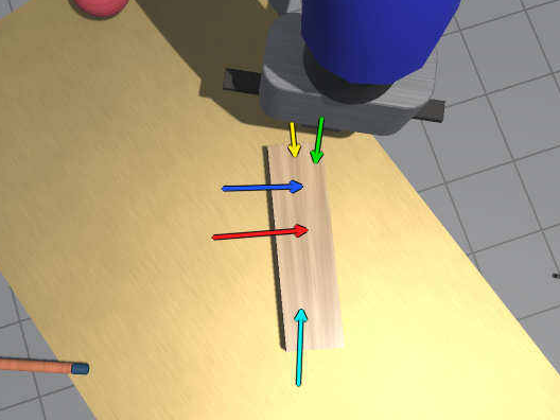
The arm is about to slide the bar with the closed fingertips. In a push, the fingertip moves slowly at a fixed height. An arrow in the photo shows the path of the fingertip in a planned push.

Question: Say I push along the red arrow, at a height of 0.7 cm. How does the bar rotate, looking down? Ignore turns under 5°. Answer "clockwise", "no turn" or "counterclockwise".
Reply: clockwise
